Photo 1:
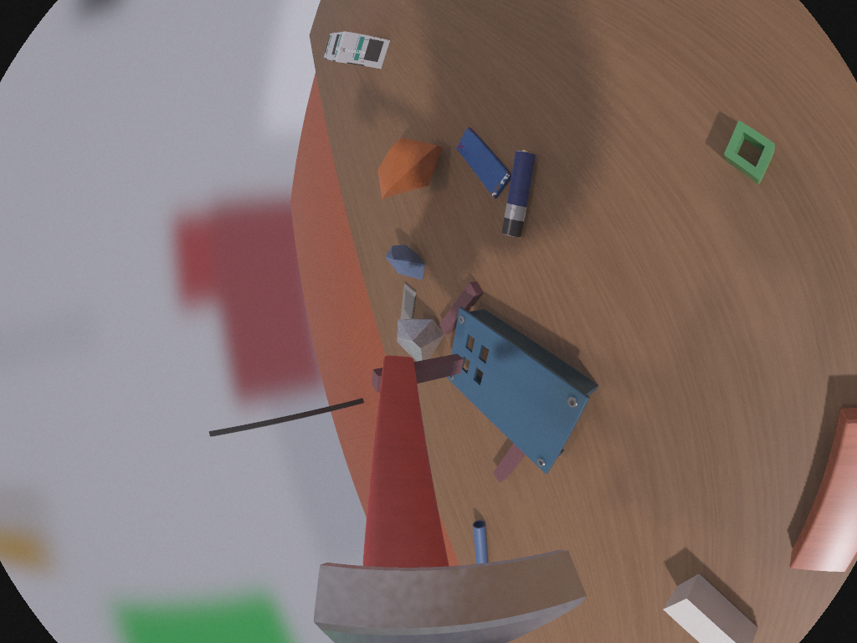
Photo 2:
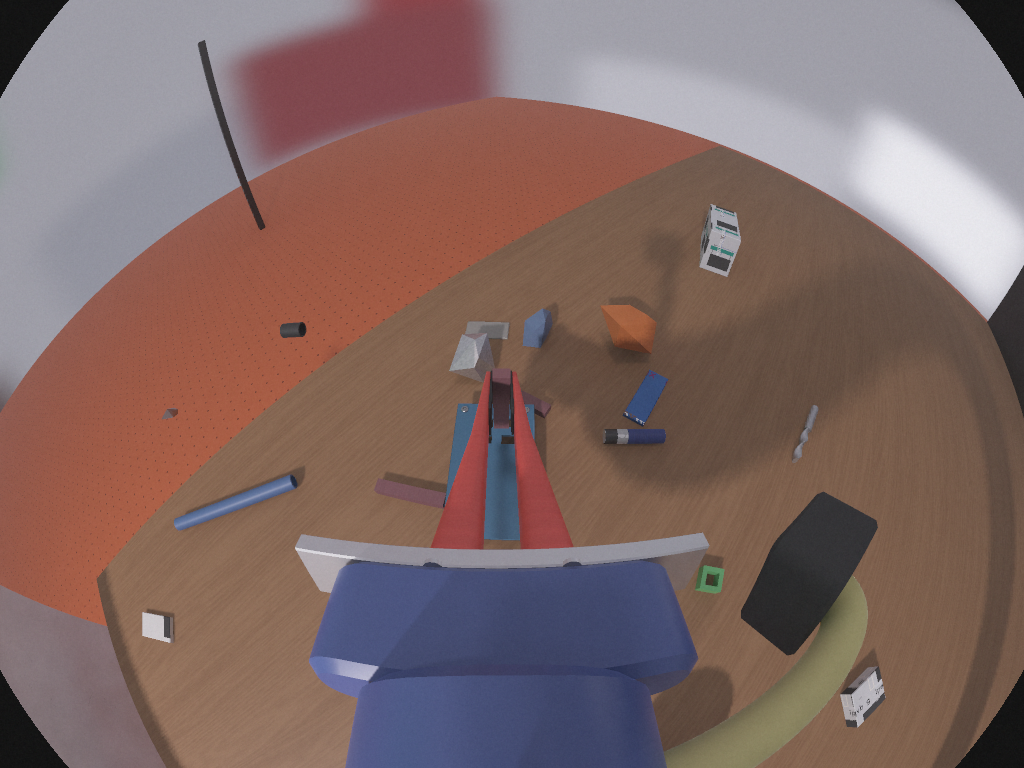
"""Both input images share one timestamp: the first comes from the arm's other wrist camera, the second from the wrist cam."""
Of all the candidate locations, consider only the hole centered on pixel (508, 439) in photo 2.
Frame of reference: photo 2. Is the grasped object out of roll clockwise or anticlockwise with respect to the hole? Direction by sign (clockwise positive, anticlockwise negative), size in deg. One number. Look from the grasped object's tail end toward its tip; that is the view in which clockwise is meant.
-3
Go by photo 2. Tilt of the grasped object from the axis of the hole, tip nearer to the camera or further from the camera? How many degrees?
0°
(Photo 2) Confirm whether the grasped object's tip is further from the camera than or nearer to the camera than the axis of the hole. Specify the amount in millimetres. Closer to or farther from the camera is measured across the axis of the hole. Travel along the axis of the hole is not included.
3 mm further
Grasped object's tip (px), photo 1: (458, 363)
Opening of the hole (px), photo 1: (483, 354)
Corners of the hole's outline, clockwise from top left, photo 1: (481, 344), (489, 350), (485, 364), (478, 358)
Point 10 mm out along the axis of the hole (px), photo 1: (469, 358)
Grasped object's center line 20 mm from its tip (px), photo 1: (427, 370)
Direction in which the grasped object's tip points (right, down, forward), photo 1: [0.85, -0.10, 0.52]
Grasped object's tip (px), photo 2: (501, 424)
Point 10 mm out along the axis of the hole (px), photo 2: (508, 431)
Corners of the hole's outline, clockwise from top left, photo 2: (501, 435), (516, 435), (515, 444), (501, 443)
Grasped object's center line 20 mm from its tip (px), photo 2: (501, 405)
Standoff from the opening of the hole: 14 mm
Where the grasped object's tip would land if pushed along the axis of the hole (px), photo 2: (502, 435)
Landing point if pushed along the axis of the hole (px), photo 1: (479, 357)
